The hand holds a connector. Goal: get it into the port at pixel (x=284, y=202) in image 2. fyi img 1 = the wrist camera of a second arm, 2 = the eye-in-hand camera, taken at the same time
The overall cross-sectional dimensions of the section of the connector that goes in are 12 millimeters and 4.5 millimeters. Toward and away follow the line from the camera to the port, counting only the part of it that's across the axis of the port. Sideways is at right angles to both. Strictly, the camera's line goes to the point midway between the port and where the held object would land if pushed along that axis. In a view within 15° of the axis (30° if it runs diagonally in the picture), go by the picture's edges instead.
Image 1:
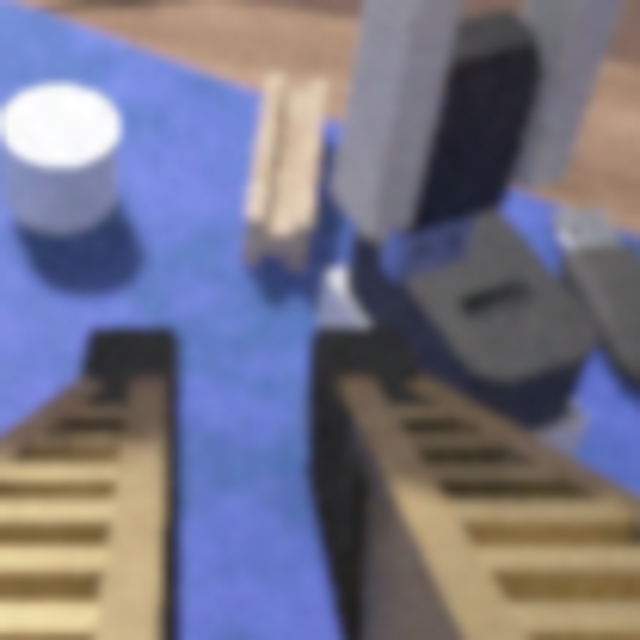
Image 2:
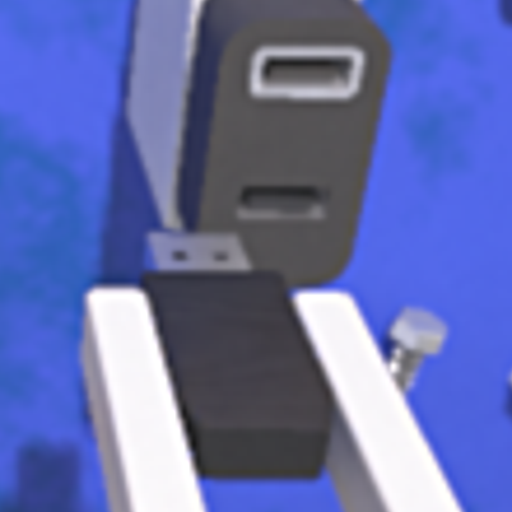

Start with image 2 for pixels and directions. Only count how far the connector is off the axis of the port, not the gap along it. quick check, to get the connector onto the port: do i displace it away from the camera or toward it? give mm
away from the camera, 7.8 mm
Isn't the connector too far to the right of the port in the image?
No
